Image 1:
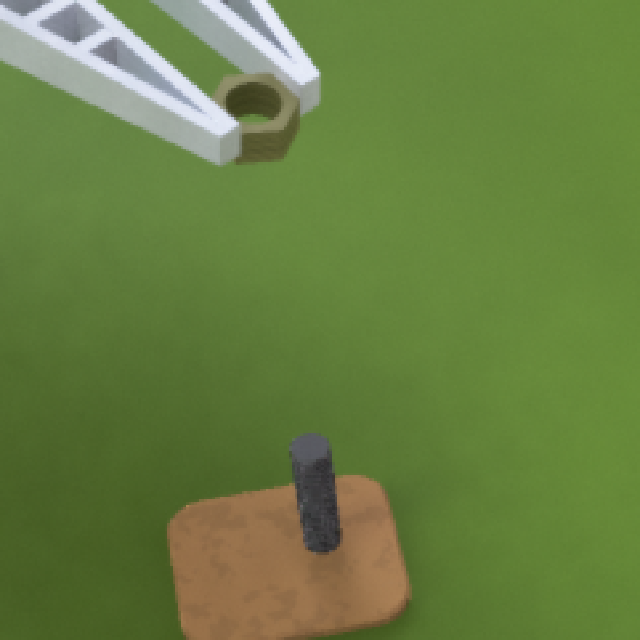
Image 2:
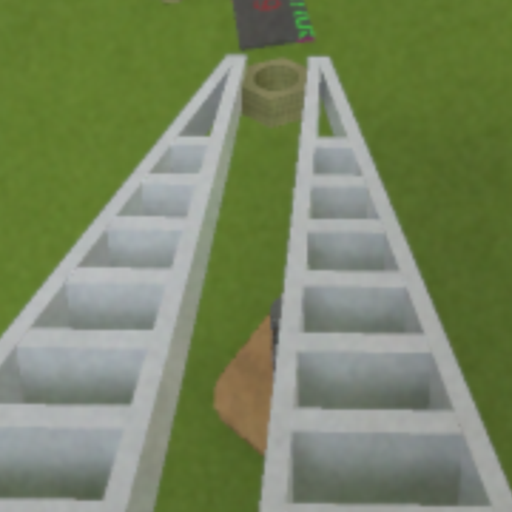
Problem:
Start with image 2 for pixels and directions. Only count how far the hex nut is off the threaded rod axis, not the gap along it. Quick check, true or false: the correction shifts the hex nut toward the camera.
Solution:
False
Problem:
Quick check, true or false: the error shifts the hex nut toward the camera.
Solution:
True
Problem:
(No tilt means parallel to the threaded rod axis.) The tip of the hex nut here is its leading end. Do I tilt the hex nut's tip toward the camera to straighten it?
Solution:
No.
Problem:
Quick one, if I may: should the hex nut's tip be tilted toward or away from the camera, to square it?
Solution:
Away
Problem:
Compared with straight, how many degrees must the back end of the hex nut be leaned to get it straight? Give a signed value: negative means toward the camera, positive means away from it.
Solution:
-9°
